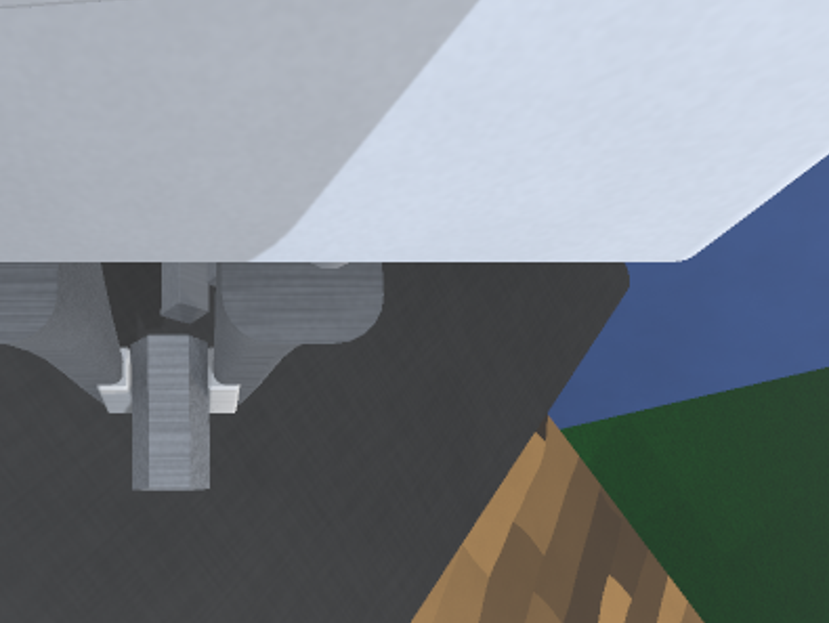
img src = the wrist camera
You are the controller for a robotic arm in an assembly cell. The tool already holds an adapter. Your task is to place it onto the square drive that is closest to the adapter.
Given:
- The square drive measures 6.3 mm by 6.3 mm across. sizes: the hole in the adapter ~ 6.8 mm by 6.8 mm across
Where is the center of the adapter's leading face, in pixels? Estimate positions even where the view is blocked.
(169,342)

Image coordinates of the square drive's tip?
(184,313)

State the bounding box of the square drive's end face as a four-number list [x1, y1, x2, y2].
[160, 302, 209, 324]

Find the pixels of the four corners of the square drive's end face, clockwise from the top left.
(160,315), (179,302), (209,311), (189,324)

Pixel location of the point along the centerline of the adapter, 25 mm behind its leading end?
(171,481)

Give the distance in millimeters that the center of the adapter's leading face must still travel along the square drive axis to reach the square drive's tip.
4.1 mm

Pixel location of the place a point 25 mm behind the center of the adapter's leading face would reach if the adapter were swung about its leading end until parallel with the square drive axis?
(168,478)

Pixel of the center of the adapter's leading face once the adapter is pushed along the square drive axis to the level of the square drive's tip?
(169,321)

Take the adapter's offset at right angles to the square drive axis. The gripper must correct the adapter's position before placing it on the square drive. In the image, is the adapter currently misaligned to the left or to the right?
To the left

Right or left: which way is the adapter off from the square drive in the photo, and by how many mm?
Left, 2.6 mm

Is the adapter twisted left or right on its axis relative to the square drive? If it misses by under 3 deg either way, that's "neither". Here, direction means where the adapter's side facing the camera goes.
left

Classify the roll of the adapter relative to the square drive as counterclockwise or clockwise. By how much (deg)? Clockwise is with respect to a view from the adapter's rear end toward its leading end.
counterclockwise, 34.2 deg

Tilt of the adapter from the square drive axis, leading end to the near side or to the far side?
near side

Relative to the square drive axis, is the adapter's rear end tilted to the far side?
yes

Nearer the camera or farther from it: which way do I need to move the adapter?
Nearer the camera.

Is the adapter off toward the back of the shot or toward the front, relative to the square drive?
Toward the back
